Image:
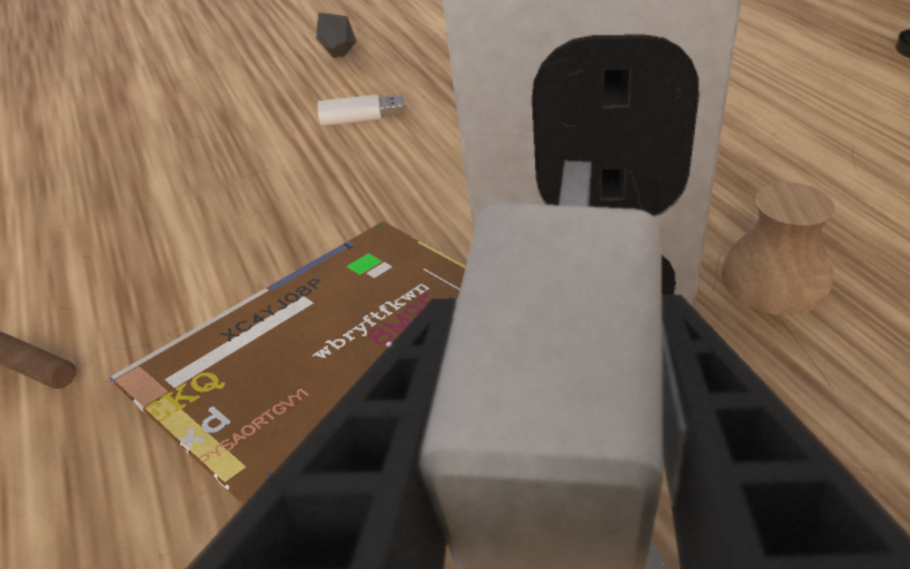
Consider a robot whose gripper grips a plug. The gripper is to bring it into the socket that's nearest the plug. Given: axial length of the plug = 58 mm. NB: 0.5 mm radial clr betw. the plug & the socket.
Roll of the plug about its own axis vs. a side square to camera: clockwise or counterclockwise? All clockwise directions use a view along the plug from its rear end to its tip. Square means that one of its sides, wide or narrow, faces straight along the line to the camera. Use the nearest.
counterclockwise
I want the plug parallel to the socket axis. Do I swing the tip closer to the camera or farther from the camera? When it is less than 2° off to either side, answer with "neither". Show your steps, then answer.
If it were straight, the plug would be seen about 35° from end-on
It's seen about 41° from end-on
Its rear end leans 41 - 35 = 6° farther from the camera, so its tip points closer to the camera
Final answer: farther
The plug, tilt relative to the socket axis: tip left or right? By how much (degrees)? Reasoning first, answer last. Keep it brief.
Tip at (577, 229)
50 mm back along its center line: (550, 492)
If it were straight, that would be at (599, 469)
The difference has a component of 54.1 px left
At about 8.04 px/mm, that's 54.1 / 8.04 = 6.7 mm
Its rear end leans asin(6.7 / 50) = 8° that way, so its tip points right
Final answer: right, 8°
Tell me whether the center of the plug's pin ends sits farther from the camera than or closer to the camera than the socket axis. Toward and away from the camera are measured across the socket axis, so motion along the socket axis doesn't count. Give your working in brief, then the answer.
Tip at (577, 229), socket at (614, 139)
Gap along the axis ≈ 38.3 mm
Pushed straight in, it lands at (568, 123)
Its miss has a component of 22.2 px closer to the camera
Scale that way ≈ 4.42 px/mm
Offset = 22.2 / 4.42 = 5.0 mm
Final answer: closer
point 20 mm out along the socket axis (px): (623, 189)
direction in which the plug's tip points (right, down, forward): [0.06, -0.79, 0.61]
